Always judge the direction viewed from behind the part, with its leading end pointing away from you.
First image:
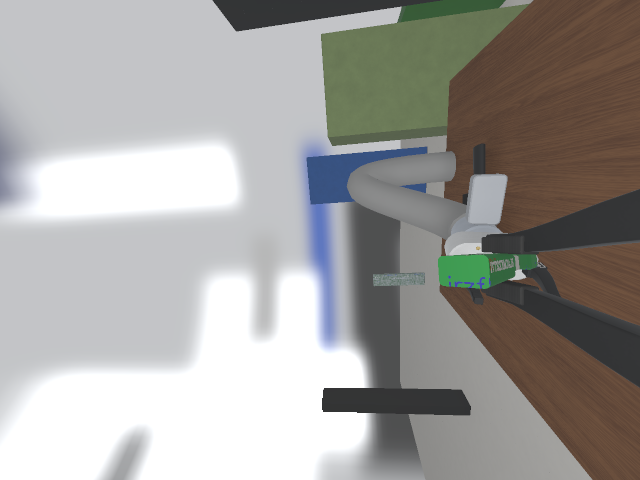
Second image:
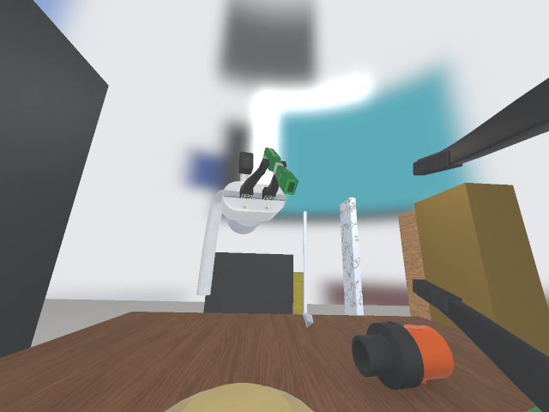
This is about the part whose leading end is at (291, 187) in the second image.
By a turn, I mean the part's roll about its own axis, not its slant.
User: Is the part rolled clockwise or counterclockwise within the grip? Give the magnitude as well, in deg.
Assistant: 4 degrees counterclockwise

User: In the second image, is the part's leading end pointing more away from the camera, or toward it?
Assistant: Toward
